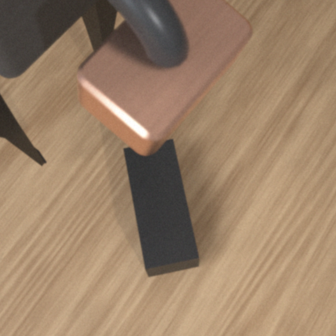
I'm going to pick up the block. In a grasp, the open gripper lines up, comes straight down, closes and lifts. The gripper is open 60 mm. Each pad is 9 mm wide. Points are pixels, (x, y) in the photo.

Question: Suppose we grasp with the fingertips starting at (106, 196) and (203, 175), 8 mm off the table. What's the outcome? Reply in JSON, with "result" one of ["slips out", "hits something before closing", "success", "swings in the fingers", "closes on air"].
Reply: {"result": "success"}
